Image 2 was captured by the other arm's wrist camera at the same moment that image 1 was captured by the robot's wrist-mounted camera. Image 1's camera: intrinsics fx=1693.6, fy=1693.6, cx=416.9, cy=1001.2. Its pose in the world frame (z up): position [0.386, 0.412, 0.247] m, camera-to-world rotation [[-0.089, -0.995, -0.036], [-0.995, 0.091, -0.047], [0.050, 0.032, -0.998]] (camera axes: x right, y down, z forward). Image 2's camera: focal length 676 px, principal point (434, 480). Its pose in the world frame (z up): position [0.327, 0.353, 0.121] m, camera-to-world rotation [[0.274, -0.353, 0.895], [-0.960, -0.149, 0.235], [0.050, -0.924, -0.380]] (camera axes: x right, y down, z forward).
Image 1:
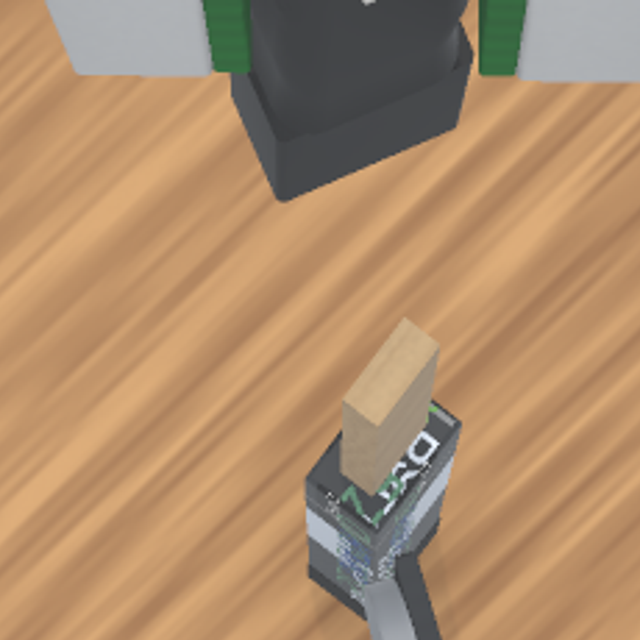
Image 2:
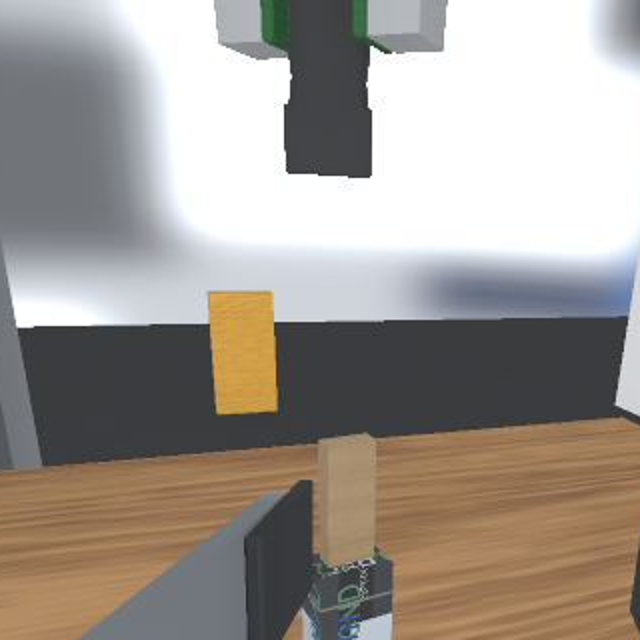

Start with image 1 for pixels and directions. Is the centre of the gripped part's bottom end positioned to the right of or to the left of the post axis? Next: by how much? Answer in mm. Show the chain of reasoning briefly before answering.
Lower end at (345, 110), post at (391, 371)
Gap along the axis ≈ 46.5 mm
Pushed straight on, it lands at (341, 343)
Its miss has a component of 51.1 px to the left
Scale that way ≈ 10.17 px/mm
Offset = 51.1 / 10.17 = 5.0 mm
So: Left, 5.0 mm
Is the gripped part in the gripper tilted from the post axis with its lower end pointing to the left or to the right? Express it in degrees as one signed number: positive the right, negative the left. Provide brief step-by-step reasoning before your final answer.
Lower end at (345, 110)
10 mm back along its center line: (351, 41)
If it were straight, that would be at (346, 34)
The difference has a component of 5.3 px to the right
At about 15.41 px/mm, that's 5.3 / 15.41 = 0.3 mm
Its back end leans asin(0.3 / 10) = 2° that way, so its lower end points to the left
So: -2
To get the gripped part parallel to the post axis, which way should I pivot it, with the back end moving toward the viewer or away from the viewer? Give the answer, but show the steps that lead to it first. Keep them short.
If it were straight, the gripped part would be seen about 26° from end-on
It's seen about 23° from end-on
Its back end leans 26 - 23 = 3° toward the viewer, so its lower end points away from the viewer
So: Away
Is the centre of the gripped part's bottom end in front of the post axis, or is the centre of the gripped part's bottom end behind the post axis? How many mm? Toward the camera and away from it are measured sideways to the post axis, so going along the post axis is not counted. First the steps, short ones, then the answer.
Image 1: lower end at (345, 110), post at (391, 371)
Image 2: lower end at (329, 175), post at (347, 439)
Let g be the gap along the axis, d the offset away from image 1's camera, and s the offset to the right in image 1
s ≈ -5.0 mm
In image 1 it looks 16.9 mm out along the axis: 0.32 g + 0.95 d + 0.04 s = 16.9
In image 2 it looks 45.4 mm out along the axis: 0.94 g + 0.28 d - 0.17 s = 45.4
Solving: g = 46.7 mm, d = 2.3 mm
So: Behind, 2.3 mm
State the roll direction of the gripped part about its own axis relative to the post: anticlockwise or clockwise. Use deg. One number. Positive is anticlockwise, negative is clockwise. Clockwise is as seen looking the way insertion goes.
-28
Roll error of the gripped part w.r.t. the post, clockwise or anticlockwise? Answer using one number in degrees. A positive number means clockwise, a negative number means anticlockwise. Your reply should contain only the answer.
+28
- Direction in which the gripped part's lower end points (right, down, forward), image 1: [-0.08, -0.08, 0.99]
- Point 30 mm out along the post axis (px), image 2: (347, 278)
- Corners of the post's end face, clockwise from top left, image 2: (318, 439), (366, 433), (376, 439), (327, 447)
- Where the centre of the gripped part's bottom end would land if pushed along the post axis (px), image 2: (331, 432)
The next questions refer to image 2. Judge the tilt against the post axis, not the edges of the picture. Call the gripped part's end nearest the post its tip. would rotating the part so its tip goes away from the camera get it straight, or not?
no
